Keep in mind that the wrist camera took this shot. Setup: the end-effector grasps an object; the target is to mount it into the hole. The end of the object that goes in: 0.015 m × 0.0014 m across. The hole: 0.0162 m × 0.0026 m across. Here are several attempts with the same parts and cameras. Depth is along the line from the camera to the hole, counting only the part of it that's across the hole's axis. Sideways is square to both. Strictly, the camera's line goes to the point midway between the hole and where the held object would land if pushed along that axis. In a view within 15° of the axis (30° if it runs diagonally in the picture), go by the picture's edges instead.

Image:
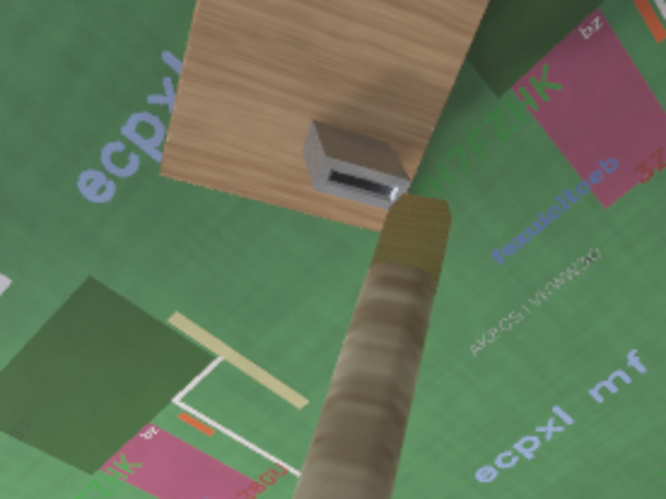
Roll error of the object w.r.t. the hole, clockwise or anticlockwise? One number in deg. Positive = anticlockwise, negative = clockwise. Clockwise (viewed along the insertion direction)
17

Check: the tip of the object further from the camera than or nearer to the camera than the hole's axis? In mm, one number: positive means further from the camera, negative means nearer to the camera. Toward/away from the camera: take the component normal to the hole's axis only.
7.1

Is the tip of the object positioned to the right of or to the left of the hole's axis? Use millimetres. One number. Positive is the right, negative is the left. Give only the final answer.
12.1

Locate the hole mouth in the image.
[362, 185]

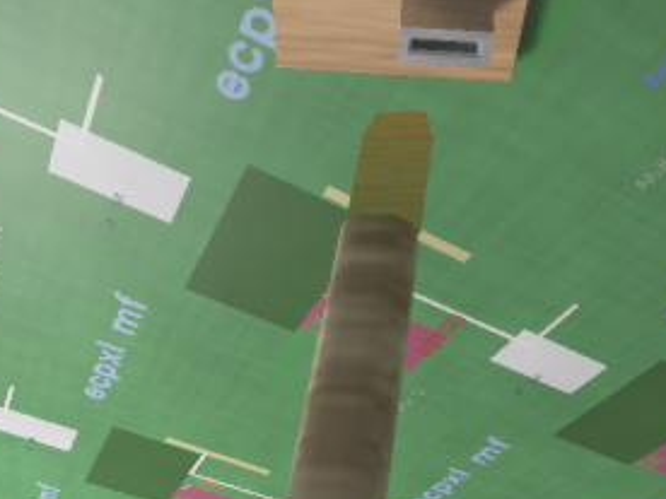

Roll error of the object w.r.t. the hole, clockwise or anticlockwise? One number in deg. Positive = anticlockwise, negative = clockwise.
10

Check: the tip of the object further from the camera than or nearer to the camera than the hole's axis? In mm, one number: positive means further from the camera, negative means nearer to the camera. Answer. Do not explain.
-0.7

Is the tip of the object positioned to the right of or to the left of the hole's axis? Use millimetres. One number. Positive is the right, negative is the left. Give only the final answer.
-9.6

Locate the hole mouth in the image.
[445, 47]

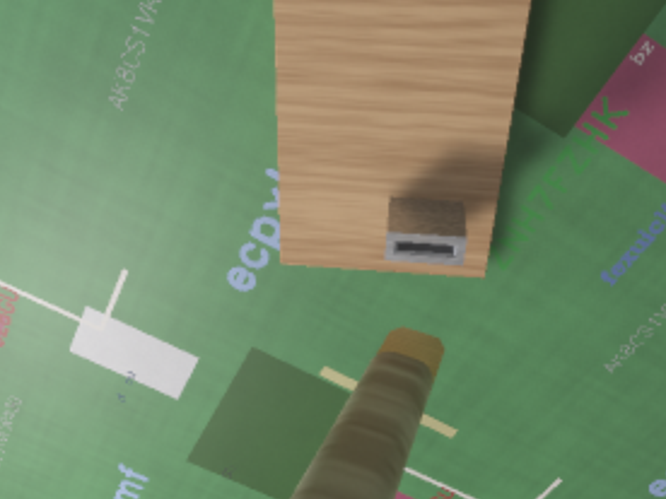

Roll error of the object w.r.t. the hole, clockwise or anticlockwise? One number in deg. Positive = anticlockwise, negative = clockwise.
-10

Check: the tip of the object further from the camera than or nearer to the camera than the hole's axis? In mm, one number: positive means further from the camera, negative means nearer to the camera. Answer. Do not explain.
12.9

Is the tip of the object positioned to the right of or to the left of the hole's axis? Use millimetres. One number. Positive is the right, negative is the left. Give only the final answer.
-1.4

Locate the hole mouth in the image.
[425, 249]

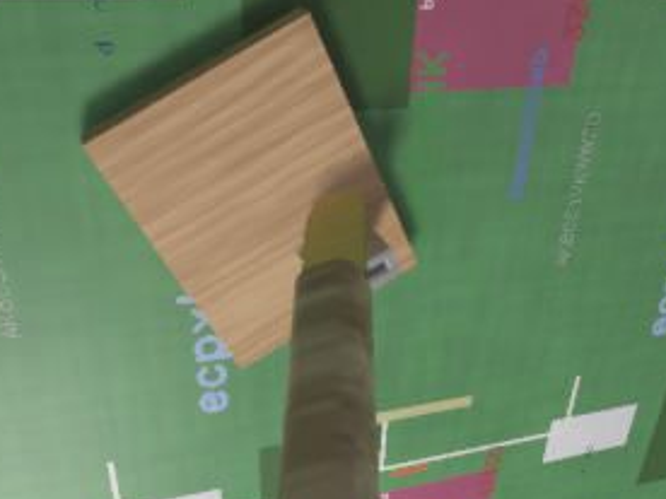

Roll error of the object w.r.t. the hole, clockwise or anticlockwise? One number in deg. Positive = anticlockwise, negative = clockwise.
1

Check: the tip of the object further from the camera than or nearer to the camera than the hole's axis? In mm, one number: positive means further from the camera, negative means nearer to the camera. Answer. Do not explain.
-31.0

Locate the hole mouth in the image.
[362, 280]

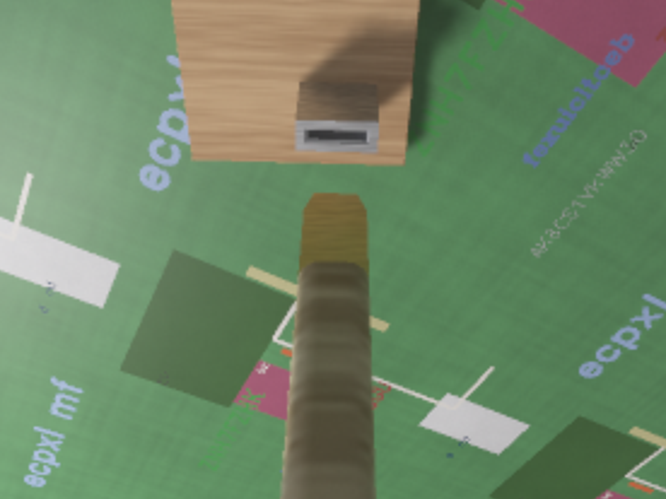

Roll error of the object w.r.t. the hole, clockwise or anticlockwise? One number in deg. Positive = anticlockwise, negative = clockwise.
0

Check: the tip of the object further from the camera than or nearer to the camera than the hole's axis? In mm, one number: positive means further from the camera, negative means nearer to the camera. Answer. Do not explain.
0.0

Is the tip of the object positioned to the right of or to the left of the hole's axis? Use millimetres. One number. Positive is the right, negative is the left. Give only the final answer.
0.0

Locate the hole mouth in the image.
[337, 136]

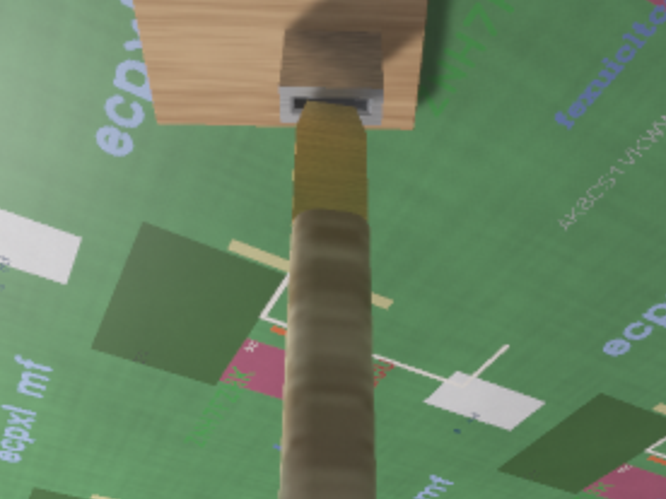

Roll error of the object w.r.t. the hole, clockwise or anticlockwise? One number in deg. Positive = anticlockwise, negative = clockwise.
-8

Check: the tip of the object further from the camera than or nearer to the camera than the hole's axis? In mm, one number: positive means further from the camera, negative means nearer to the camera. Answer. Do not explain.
-0.5

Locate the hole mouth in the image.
[331, 106]

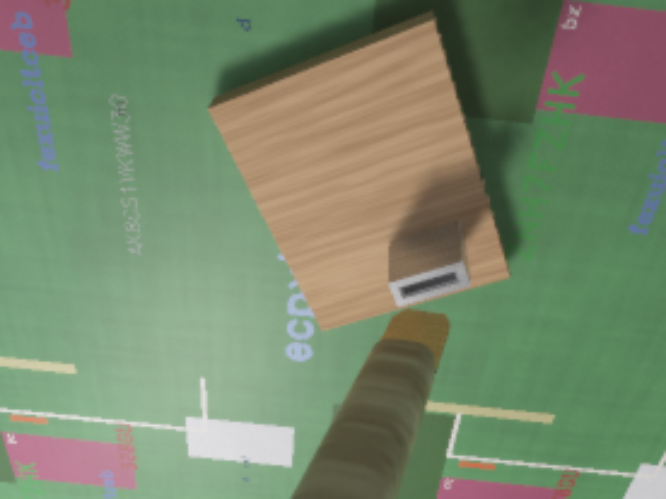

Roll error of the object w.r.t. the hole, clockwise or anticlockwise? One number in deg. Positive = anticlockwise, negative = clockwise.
-23

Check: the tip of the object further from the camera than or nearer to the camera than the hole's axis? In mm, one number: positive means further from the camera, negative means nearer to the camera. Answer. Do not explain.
-5.6

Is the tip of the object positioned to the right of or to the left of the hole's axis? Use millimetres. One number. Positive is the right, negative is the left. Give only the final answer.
-1.4

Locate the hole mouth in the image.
[429, 284]

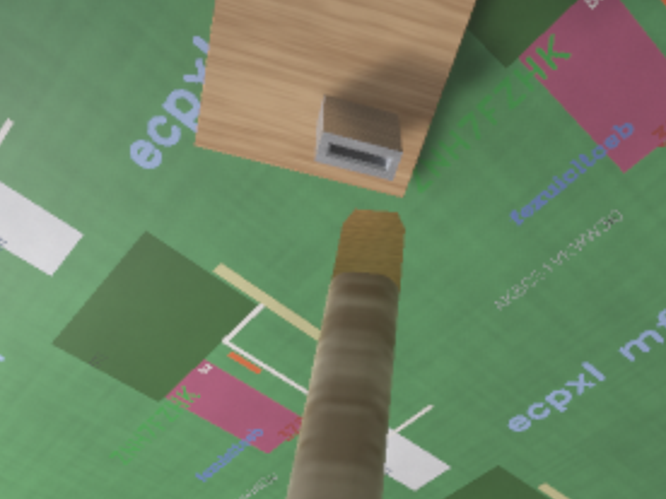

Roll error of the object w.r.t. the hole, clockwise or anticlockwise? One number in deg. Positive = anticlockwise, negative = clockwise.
14

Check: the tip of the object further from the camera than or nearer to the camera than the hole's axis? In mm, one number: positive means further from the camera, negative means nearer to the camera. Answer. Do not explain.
1.1

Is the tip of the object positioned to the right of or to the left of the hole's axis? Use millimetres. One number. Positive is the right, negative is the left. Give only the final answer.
3.9

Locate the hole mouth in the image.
[358, 156]
